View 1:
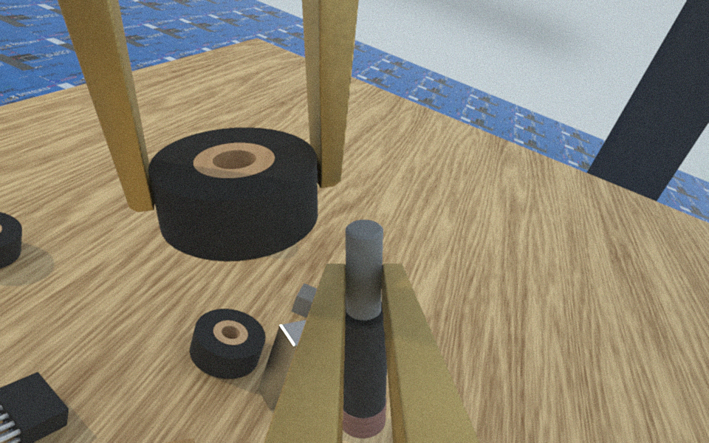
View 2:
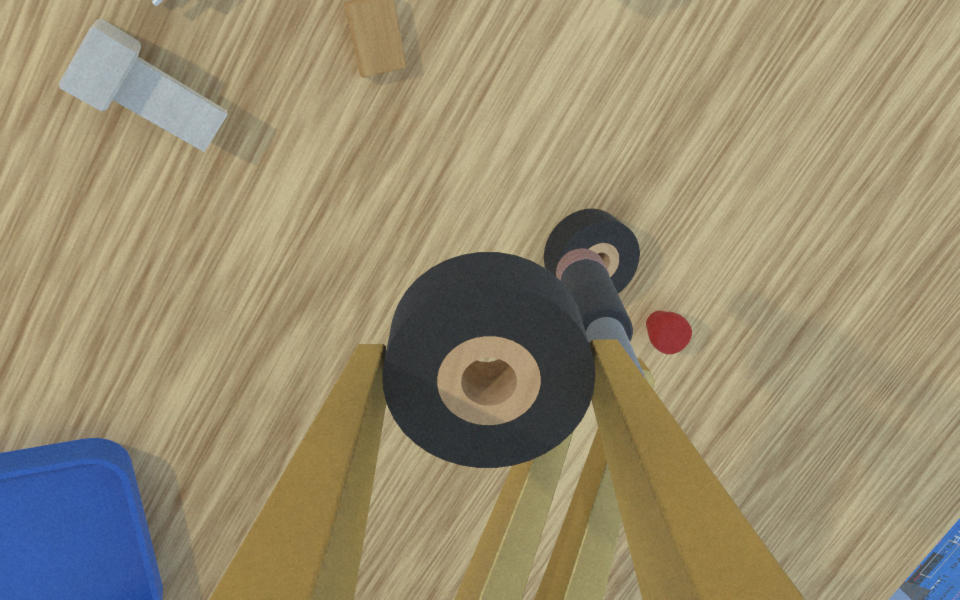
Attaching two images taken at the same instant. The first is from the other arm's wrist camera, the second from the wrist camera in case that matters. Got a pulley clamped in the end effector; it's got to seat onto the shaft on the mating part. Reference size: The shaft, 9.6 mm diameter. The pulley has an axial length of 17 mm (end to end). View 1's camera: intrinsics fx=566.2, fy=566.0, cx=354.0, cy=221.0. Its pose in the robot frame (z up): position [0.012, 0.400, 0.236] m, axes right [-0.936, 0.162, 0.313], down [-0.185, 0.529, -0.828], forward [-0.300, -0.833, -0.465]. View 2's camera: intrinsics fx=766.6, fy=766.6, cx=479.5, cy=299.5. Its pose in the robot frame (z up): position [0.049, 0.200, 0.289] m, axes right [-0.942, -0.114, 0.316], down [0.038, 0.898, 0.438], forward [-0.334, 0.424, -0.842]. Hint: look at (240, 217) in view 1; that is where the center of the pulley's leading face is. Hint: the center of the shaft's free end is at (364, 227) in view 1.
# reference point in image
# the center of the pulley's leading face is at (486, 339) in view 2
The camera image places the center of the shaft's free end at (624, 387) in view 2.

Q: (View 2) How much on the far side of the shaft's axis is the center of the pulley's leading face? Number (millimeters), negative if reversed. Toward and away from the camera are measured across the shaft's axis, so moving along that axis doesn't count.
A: -18.4
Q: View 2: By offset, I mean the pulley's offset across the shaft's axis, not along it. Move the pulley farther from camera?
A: Yes
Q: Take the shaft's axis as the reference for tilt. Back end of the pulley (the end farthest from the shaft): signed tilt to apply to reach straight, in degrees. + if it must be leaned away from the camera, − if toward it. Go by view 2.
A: -2°
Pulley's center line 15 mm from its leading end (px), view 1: (235, 165)
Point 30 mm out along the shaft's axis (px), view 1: (365, 112)
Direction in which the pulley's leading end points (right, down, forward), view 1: [-0.01, 0.85, 0.53]
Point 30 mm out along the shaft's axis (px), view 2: (656, 470)
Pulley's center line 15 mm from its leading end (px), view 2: (488, 377)
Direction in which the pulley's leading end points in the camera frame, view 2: [-0.02, -0.43, 0.90]
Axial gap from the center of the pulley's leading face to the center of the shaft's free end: 1.0 mm
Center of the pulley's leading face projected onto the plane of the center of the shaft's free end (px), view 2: (486, 337)
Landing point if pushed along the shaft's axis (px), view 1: (241, 221)
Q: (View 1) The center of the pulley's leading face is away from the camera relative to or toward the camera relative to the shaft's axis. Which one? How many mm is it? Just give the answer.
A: Away, 6.6 mm
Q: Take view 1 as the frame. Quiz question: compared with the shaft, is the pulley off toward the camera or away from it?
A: Away from it
